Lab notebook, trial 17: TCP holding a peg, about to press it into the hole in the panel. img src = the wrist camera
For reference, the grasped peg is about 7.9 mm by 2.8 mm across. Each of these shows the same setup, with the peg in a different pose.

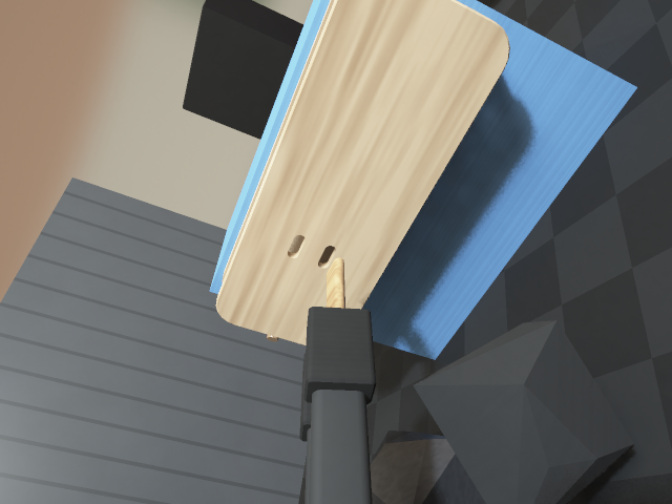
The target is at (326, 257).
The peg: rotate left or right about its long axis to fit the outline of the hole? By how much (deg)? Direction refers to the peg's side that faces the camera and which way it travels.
1.4 degrees right
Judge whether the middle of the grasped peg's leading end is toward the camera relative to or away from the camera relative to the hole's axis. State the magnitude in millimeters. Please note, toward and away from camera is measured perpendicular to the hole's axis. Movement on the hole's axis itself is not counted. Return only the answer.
3 mm toward
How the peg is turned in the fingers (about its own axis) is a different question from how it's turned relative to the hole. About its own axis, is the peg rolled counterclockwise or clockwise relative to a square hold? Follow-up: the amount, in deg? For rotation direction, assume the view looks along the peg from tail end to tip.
16.8 degrees clockwise
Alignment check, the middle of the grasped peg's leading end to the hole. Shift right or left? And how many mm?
2 mm left

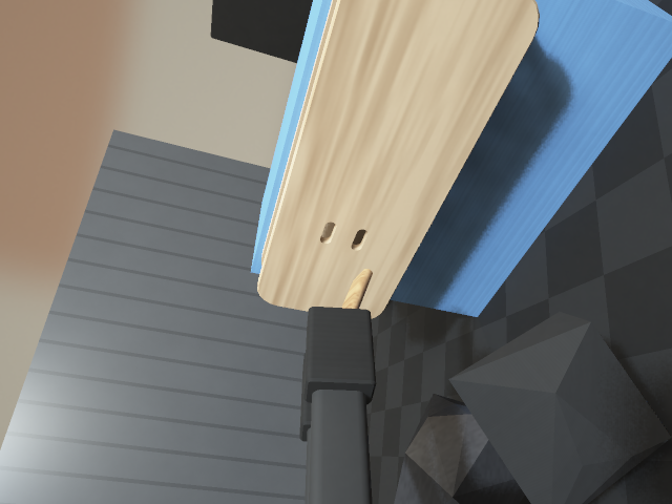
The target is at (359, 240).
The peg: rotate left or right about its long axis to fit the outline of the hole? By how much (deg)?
14.0 degrees left
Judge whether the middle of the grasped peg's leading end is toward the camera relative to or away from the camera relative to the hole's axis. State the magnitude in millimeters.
1 mm away
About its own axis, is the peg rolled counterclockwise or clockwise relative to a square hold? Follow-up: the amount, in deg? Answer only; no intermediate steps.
24.5 degrees clockwise
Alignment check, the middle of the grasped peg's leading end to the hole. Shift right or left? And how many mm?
0 mm

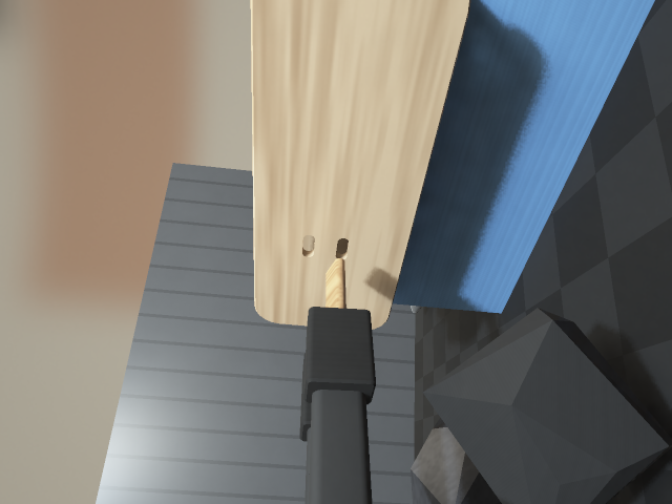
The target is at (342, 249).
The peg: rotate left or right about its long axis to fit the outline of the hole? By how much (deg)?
21.7 degrees left
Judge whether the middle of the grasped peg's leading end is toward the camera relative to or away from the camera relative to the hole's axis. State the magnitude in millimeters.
1 mm away
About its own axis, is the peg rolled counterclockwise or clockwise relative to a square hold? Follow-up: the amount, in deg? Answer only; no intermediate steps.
21.7 degrees clockwise
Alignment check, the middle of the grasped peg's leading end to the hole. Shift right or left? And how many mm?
2 mm right

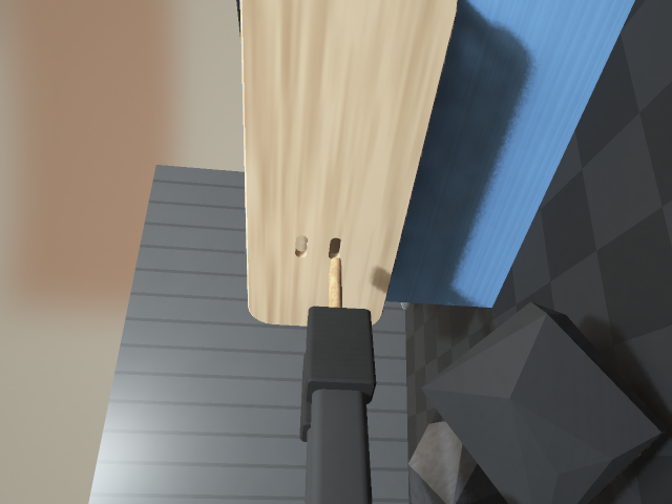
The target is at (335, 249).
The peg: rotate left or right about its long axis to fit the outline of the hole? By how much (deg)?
0.0 degrees
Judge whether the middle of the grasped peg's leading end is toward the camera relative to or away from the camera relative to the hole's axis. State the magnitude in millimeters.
0 mm
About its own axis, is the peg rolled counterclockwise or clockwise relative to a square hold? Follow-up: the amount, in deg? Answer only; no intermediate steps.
0.0 degrees
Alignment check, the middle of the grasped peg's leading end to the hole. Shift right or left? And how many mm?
0 mm

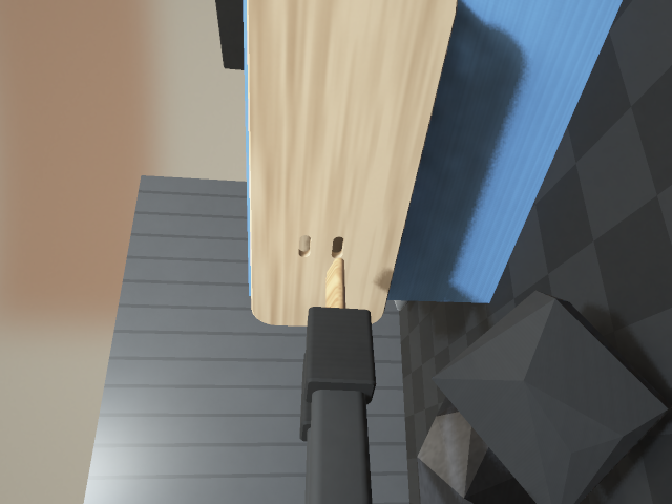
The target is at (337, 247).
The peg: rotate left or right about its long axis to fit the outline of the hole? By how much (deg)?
19.0 degrees left
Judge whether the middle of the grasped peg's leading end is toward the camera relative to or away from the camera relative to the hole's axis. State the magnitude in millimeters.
1 mm toward
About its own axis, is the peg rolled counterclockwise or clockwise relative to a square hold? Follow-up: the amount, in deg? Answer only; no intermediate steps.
19.0 degrees clockwise
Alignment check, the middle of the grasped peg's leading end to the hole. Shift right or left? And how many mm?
1 mm right

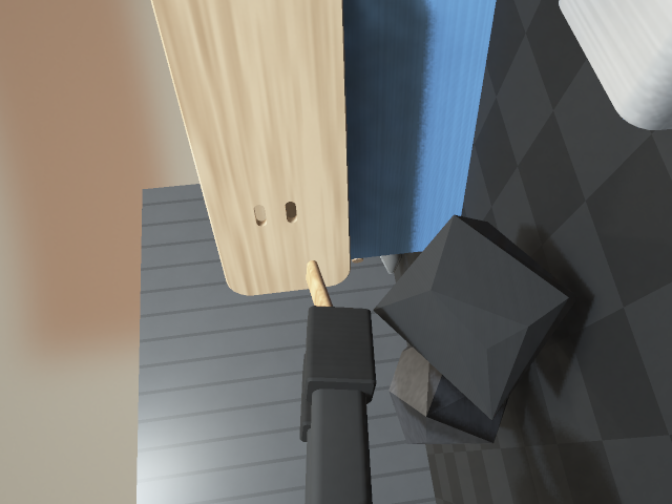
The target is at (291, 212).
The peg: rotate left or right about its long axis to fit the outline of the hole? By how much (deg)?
8.0 degrees left
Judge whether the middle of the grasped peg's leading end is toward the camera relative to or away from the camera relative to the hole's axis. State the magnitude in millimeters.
0 mm
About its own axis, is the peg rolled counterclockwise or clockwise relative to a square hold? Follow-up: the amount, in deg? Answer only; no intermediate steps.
0.3 degrees clockwise
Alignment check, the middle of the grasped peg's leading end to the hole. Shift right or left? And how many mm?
4 mm left

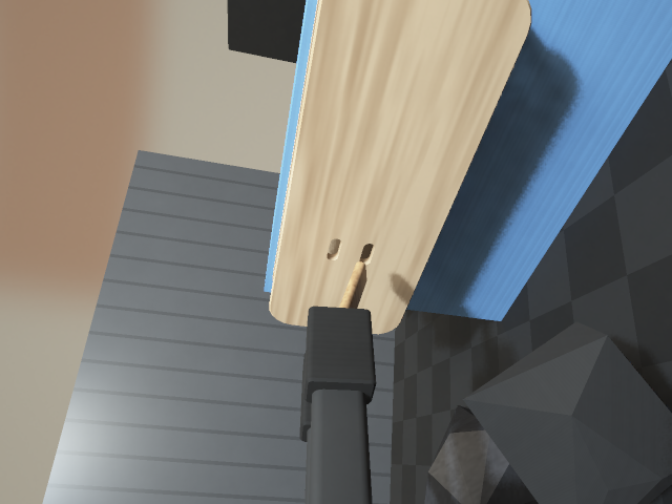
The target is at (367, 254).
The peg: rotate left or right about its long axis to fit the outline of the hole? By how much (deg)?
16.9 degrees right
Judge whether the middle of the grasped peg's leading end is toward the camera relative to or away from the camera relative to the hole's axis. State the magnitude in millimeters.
1 mm toward
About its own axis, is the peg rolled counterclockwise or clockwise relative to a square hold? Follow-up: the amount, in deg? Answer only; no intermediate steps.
11.3 degrees counterclockwise
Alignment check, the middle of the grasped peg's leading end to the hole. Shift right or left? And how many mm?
2 mm right

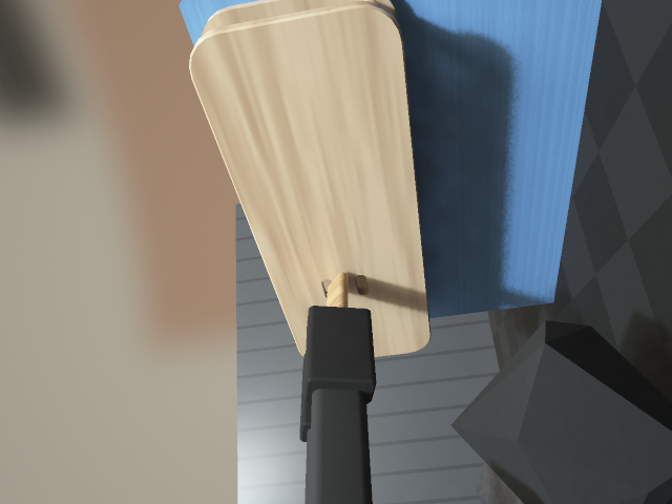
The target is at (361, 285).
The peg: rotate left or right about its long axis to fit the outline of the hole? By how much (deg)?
44.3 degrees left
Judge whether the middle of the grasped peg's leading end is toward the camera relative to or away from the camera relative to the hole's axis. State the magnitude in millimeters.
3 mm toward
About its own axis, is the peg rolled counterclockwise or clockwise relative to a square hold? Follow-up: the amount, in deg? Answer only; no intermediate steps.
27.7 degrees clockwise
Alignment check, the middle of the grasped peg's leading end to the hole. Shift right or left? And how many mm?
7 mm right
